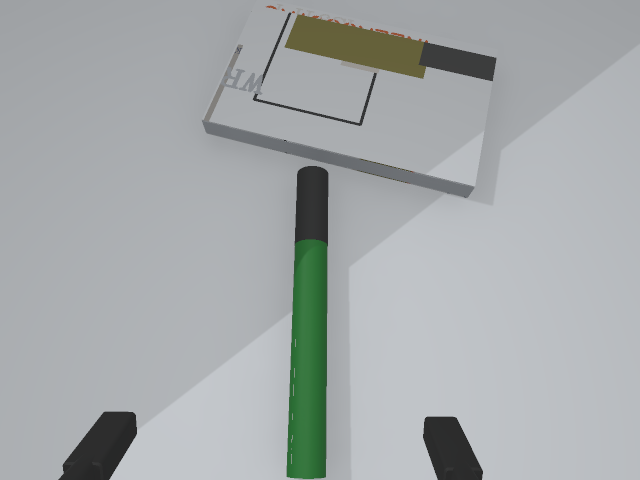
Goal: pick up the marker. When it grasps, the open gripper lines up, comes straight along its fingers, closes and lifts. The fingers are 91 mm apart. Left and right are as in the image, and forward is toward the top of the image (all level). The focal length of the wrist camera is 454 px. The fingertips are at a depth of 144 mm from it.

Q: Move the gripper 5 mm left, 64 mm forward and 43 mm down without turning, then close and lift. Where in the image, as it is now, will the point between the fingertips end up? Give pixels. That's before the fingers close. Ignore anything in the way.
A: [281, 274]

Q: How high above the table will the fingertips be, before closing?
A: 14 mm

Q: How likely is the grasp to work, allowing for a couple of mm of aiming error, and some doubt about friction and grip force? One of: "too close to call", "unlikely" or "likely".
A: too close to call

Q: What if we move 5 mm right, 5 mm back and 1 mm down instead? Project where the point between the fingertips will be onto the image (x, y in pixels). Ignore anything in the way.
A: [295, 444]

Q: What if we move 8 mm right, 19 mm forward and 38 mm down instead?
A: [307, 375]

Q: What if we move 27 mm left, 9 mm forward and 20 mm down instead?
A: [209, 399]

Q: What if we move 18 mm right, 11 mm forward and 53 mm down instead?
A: [329, 398]

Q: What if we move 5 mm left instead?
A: [264, 425]
